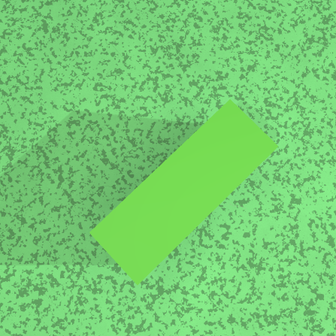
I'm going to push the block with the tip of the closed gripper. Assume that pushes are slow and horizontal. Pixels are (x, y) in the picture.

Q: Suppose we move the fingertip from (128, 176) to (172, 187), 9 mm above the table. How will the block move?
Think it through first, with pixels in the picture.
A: In the picture, it goes mostly right.
The center of mass is at (182, 191).
The push's line passes through the center of mass.
Pushing right, through the center of mass, slides it with almost no turn.
Answer: It slides along with almost no turn.
